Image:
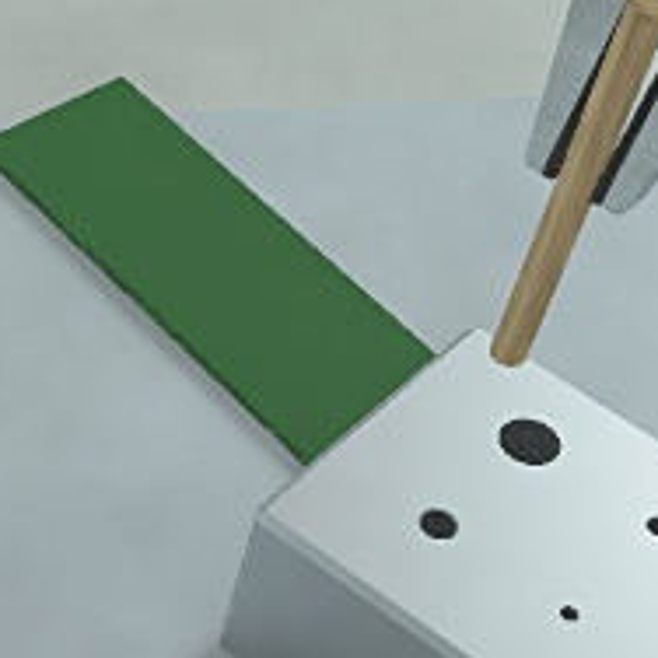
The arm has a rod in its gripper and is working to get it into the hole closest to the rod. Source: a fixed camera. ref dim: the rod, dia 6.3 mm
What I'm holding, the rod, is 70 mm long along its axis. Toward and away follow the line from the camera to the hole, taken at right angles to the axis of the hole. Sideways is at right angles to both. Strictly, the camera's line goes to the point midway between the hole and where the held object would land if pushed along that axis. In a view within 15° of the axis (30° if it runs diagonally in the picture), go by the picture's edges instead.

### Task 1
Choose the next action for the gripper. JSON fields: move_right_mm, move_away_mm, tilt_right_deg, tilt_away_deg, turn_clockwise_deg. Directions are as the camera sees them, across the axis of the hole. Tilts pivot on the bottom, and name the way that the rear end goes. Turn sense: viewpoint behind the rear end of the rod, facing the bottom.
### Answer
{"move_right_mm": 0.1, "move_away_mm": -0.2, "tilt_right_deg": 0, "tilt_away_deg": 0, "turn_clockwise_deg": 0}
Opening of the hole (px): (438, 523)
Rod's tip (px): (506, 356)
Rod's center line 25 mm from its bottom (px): (551, 246)
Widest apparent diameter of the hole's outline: 39 px
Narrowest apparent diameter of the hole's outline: 28 px
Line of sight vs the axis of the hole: 42 degrees
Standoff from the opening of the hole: 44.4 mm
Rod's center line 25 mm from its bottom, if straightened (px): (552, 246)
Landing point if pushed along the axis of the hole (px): (438, 522)
